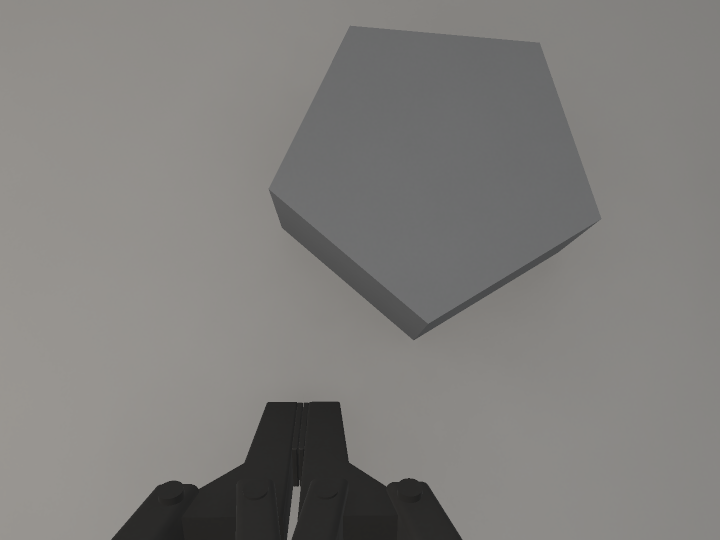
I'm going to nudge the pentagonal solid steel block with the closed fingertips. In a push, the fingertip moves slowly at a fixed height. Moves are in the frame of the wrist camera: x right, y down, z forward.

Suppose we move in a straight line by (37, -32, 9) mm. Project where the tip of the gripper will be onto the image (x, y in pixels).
(456, 281)

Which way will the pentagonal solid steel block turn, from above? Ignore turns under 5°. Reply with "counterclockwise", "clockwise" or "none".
counterclockwise
